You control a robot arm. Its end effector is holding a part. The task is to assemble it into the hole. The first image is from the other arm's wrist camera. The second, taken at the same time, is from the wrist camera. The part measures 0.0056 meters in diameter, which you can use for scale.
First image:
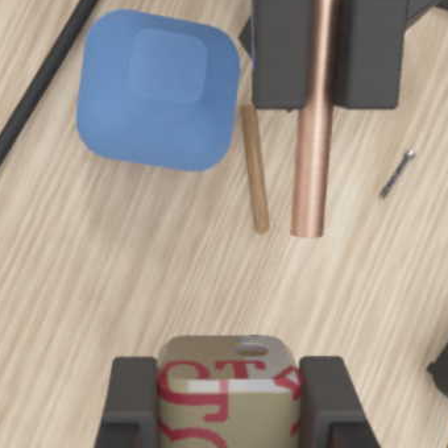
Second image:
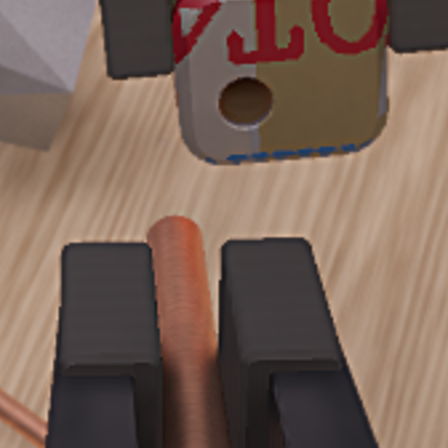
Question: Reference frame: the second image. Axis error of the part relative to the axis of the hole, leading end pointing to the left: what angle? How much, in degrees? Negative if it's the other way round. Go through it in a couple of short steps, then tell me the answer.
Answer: Leading end at (174, 240)
30 mm back along its center line: (192, 429)
If it were straight, that would be at (196, 435)
The difference has a component of 3.0 px to the left
At about 12.8 px/mm, that's 3.0 / 12.8 = 0.2 mm
Its rear end leans asin(0.2 / 30) = 0° that way
=> 0
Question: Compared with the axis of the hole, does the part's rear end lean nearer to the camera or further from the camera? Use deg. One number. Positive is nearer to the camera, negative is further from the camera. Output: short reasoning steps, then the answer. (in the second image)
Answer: If it were straight, the part would be seen about 31° from end-on
It's seen about 30° from end-on
Its rear end leans 31 - 30 = 1° nearer to the camera, so its leading end points further from the camera
=> 1
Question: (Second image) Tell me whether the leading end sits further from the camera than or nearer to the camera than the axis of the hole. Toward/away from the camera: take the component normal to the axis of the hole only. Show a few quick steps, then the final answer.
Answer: The second image: leading end at (174, 240), hole at (245, 103)
The first image: leading end at (306, 234), hole at (251, 349)
Let g be the gap along the axis, d the offset away from the second image's camera, and s the offset to the right in the second image
s ≈ -9.7 mm
In the second image it looks 11.3 mm out along the axis: 0.43 g + 0.9 d + 0.07 s = 11.3
In the first image it looks 19.7 mm out along the axis: 0.92 g + 0.37 d - 0.08 s = 19.7
Solving: g = 18.8 mm, d = 4.3 mm
=> further
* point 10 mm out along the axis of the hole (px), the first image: (253, 293)
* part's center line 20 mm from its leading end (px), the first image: (315, 110)
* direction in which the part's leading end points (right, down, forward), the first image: [-0.01, 0.94, 0.35]
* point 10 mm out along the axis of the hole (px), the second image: (256, 144)
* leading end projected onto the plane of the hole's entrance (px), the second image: (164, 154)
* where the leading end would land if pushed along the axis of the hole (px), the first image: (300, 337)
